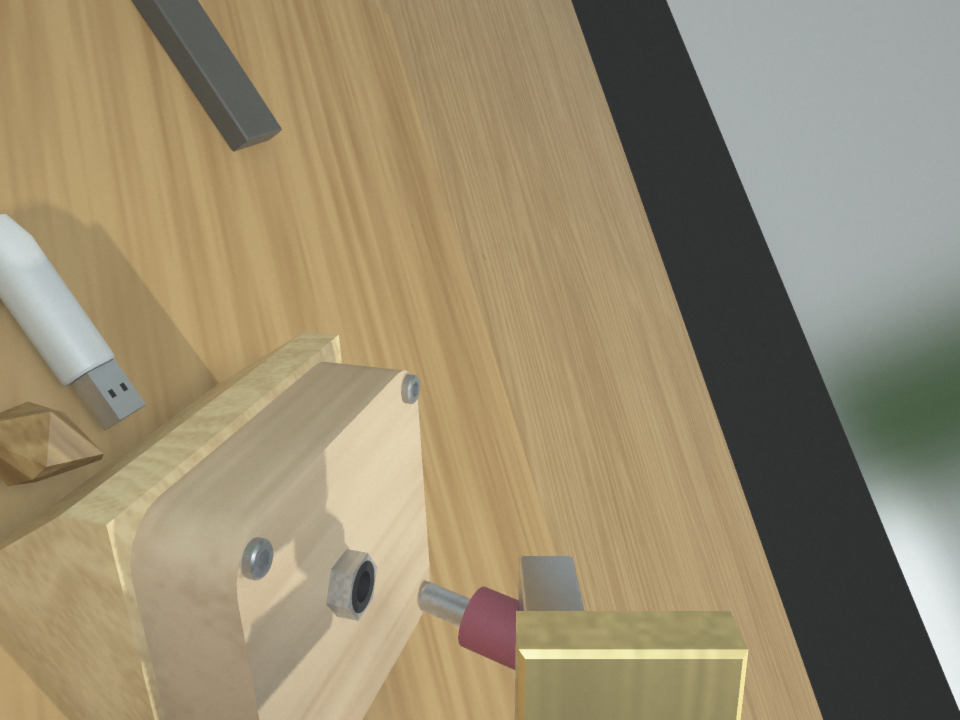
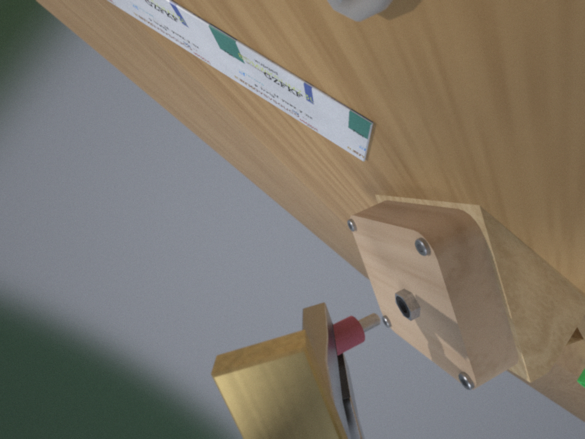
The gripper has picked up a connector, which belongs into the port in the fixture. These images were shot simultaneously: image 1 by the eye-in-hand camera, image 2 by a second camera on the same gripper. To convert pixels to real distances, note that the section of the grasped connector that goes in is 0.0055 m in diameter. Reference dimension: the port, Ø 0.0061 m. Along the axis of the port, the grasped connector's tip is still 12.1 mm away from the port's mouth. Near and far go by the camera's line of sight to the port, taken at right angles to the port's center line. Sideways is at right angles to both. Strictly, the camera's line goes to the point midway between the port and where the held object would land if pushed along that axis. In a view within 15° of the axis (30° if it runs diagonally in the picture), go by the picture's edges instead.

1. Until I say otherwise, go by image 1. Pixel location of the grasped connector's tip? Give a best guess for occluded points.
(423, 594)
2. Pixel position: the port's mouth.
(363, 586)
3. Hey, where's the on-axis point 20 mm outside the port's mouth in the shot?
(460, 605)
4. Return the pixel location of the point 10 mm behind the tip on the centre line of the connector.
(468, 614)
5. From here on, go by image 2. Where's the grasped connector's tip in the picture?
(377, 318)
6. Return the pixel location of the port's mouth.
(402, 306)
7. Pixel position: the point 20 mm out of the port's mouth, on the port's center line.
(362, 327)
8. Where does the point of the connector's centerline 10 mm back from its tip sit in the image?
(358, 327)
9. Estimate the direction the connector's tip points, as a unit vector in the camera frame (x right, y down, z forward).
[0.87, -0.31, 0.38]
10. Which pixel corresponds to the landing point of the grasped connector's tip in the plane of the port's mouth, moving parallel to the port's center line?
(401, 305)
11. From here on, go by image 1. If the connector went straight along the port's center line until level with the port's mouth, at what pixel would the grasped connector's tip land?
(365, 584)
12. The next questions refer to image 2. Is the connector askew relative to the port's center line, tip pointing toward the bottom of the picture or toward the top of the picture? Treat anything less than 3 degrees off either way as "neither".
neither
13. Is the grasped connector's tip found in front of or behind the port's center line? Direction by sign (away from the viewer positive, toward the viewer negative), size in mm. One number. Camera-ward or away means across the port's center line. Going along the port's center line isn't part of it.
+0.8
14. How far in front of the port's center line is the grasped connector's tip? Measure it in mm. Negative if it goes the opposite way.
-0.8
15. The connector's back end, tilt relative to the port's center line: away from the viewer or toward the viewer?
Toward
